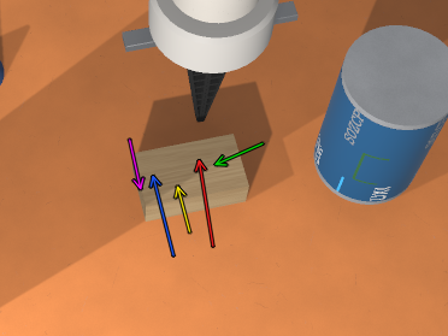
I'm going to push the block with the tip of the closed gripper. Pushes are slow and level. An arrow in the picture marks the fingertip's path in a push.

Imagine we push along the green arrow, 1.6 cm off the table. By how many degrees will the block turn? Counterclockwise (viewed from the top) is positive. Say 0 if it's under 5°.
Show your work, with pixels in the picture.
The push goes from (262, 143) to (215, 164).
In the picture, it goes mostly left.
The center of mass is at (189, 177).
The push's line passes through the center of mass.
Pushing left, through the center of mass, slides it with almost no turn.
Answer: 0
